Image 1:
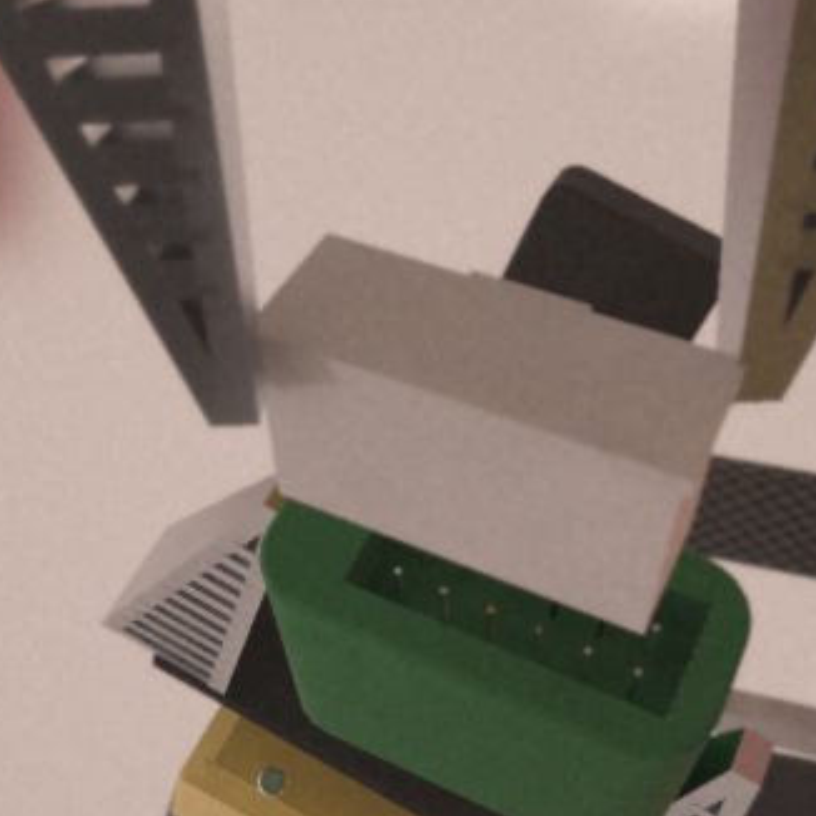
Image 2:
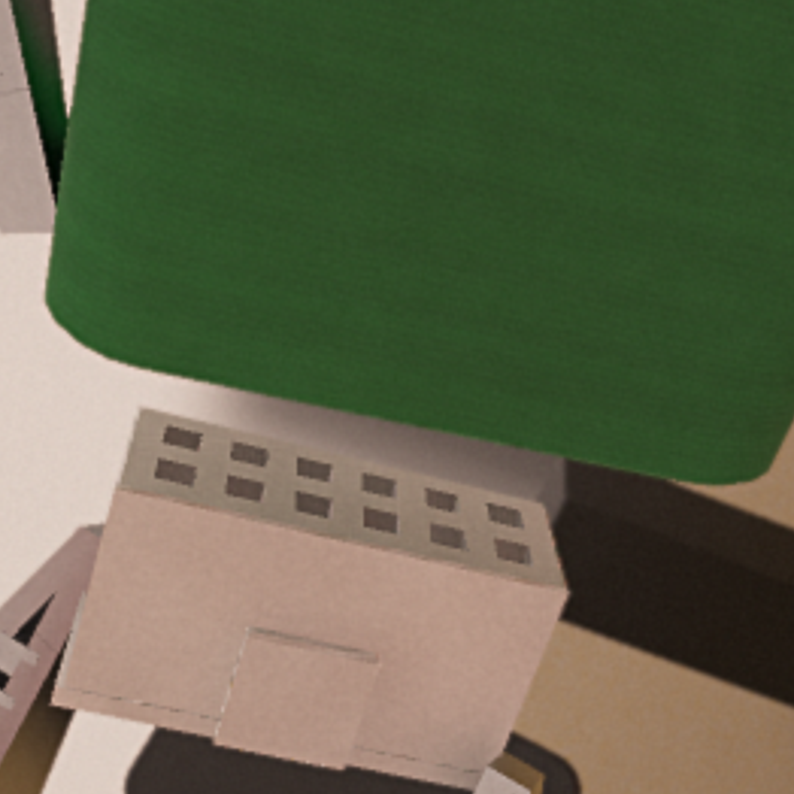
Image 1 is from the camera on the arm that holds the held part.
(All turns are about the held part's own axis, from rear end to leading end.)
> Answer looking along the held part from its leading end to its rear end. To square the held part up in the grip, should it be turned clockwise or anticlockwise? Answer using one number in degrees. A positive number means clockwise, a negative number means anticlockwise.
+28

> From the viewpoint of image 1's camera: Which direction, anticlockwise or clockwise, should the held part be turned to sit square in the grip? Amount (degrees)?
Anticlockwise, 28°
